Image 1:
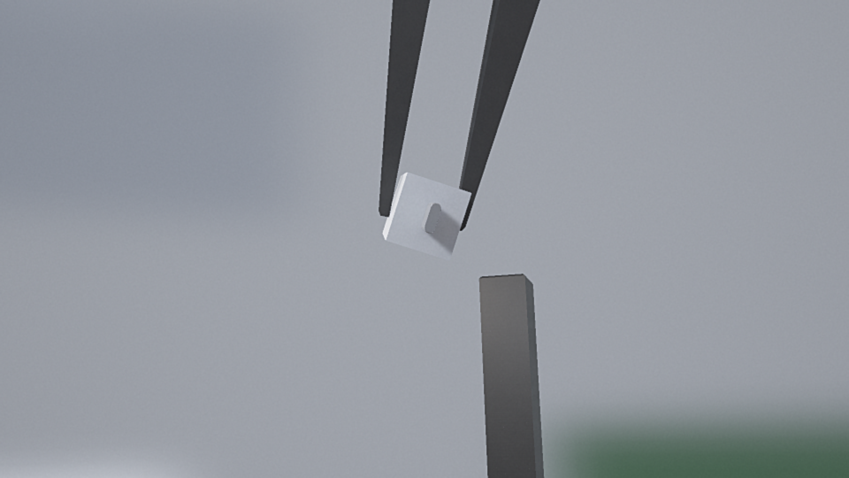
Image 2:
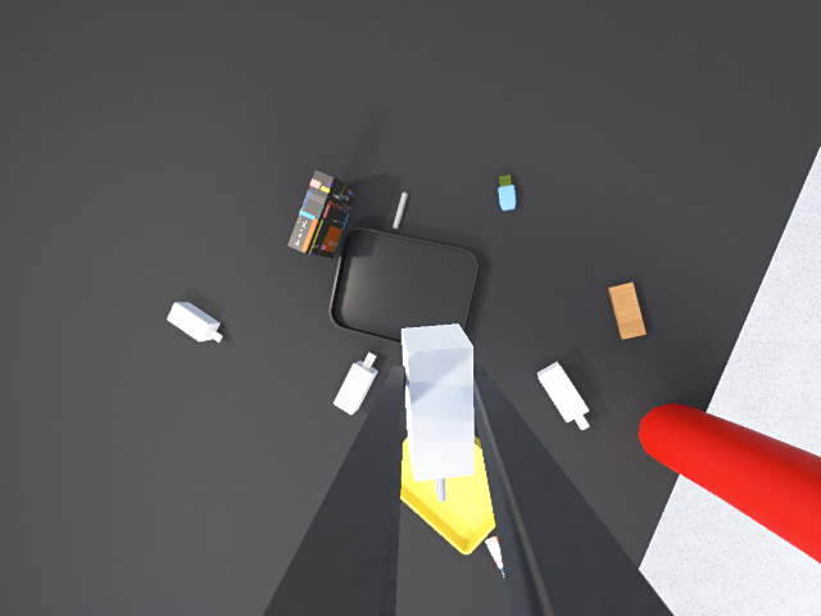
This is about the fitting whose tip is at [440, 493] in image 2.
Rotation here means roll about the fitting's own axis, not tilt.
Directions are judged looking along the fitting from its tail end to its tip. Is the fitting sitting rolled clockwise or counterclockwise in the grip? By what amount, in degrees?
7° counterclockwise
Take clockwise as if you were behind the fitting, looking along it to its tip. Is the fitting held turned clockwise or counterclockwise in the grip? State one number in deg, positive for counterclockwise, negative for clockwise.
7
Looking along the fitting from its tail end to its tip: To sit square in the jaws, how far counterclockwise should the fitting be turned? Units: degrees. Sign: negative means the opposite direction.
-7
